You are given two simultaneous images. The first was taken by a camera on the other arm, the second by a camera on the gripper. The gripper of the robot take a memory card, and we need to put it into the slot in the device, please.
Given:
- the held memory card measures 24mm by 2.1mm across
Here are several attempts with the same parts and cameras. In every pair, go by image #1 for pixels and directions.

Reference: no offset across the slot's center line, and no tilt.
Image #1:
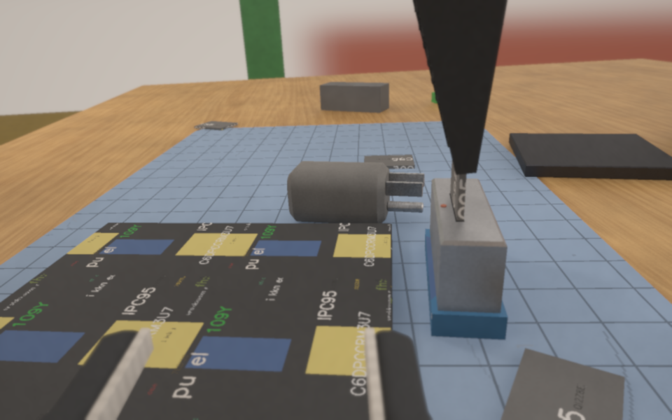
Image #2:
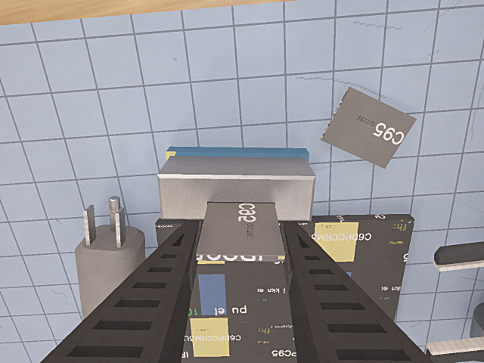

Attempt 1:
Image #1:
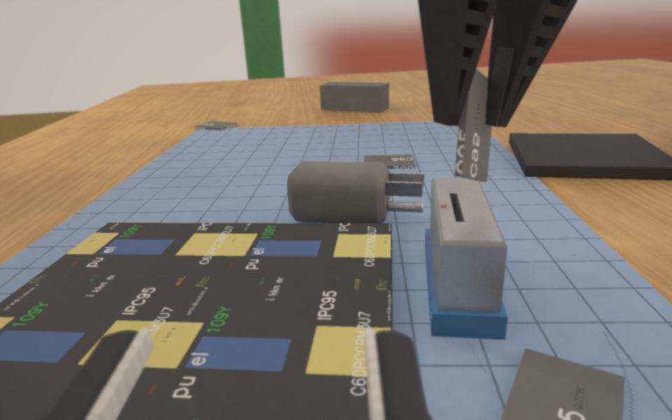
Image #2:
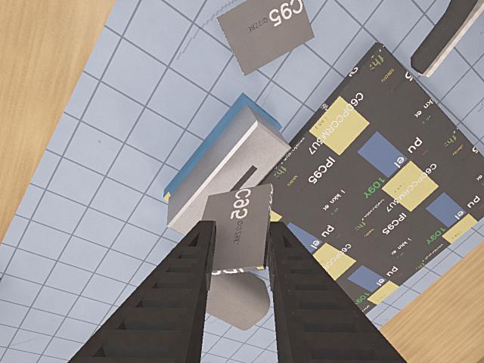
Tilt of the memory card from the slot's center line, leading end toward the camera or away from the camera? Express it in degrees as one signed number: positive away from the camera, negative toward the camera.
-22
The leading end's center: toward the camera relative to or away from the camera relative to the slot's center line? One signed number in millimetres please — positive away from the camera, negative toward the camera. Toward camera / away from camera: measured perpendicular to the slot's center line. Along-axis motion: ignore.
-4.3
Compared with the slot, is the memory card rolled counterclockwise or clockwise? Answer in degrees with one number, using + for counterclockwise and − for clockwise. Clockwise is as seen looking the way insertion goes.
-27
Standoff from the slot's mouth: 11.0 mm

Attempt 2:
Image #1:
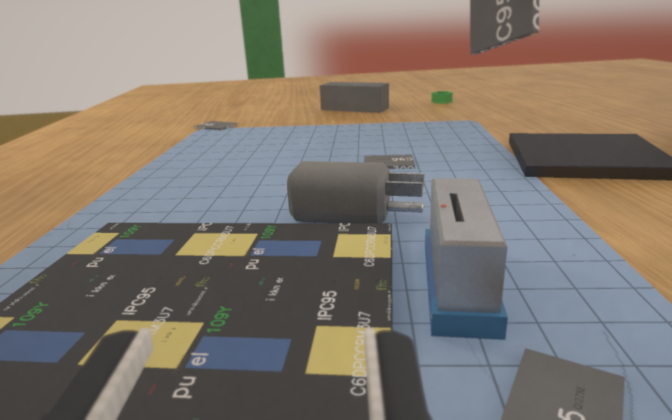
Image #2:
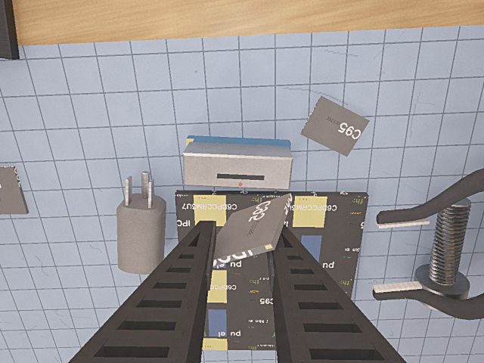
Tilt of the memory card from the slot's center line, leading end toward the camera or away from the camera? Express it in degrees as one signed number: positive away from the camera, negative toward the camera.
-16
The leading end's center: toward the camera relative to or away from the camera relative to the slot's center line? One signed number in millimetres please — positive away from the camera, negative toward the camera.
-6.1
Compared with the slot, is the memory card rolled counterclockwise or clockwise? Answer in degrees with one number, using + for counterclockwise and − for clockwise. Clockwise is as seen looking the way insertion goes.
+30
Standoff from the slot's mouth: 50.2 mm
